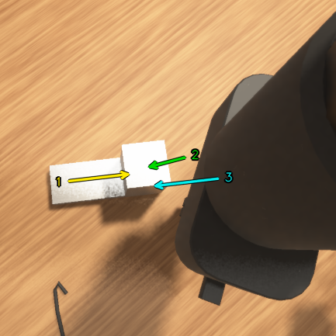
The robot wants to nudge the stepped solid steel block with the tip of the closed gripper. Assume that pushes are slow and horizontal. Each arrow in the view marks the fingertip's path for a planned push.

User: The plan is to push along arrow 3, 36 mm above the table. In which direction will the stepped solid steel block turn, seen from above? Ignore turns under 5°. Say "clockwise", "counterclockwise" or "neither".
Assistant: clockwise
